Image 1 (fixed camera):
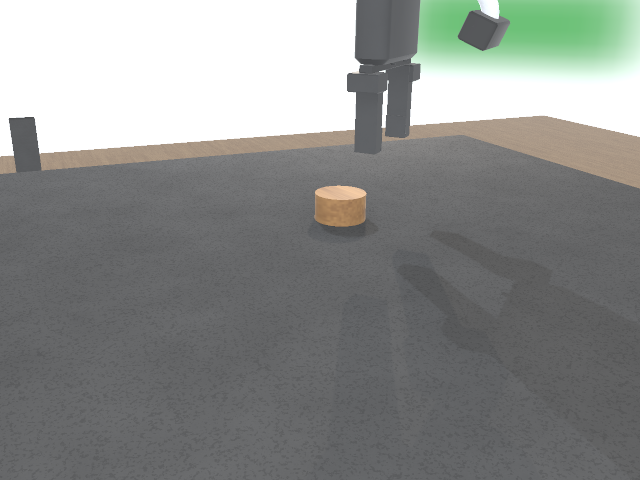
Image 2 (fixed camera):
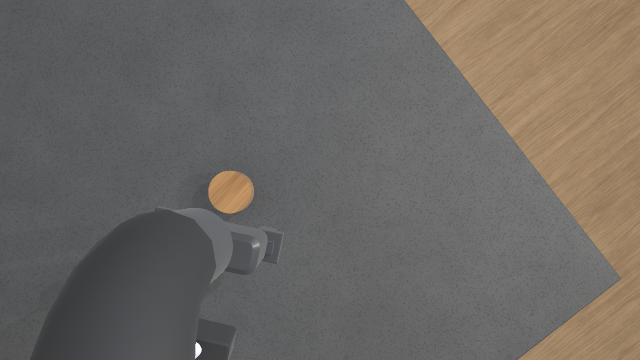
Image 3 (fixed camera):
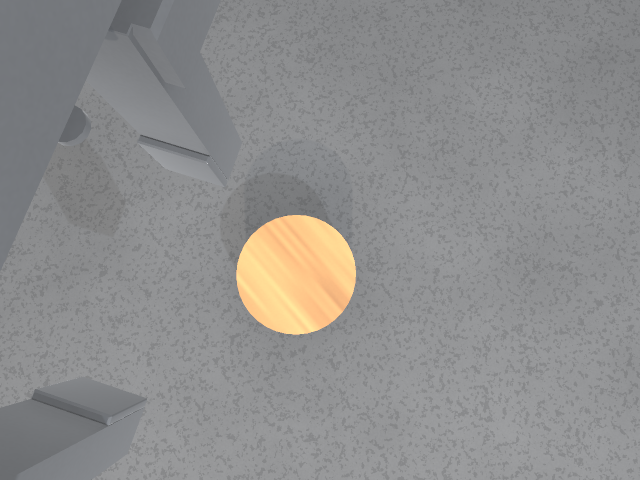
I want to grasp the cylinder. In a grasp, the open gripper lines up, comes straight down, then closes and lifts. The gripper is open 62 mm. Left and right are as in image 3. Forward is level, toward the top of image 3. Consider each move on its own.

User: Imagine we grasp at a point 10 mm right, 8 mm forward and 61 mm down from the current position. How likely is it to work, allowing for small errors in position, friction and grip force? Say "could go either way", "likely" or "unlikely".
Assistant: unlikely

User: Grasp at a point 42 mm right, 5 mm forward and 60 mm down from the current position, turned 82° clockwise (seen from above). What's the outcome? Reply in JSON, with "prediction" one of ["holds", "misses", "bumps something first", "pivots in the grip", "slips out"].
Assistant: {"prediction": "holds"}

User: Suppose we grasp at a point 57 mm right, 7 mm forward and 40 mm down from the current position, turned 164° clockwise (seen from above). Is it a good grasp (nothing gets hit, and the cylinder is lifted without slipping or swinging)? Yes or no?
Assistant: No
